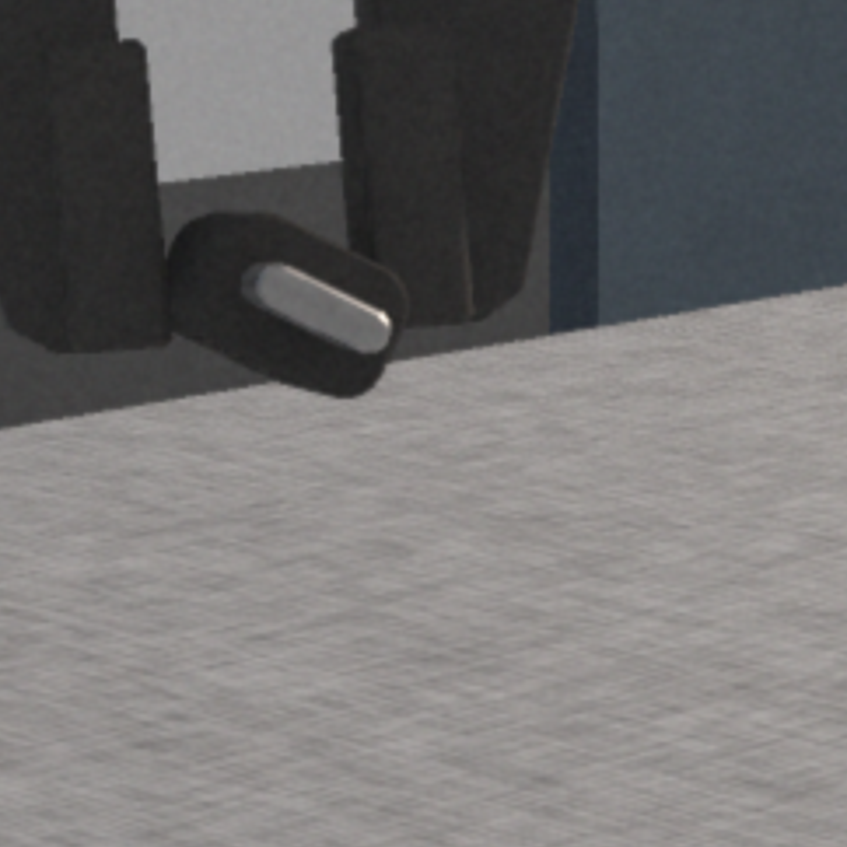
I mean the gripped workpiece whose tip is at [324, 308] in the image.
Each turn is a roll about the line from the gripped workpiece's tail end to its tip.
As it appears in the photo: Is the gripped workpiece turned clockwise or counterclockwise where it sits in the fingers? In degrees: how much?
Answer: 30° clockwise
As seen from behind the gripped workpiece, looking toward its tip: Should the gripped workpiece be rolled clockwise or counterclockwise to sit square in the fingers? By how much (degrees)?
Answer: 30° clockwise
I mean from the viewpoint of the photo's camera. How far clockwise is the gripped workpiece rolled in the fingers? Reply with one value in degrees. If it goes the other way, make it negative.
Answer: 30
